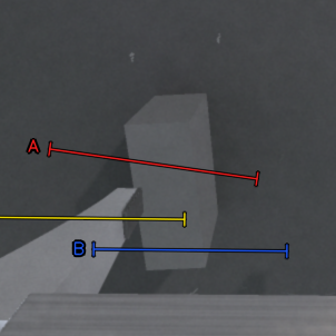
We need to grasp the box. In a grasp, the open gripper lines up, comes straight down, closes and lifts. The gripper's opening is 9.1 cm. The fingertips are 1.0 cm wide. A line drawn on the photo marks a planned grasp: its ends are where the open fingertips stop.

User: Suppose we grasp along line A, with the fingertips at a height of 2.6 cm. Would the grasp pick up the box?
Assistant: Yes.
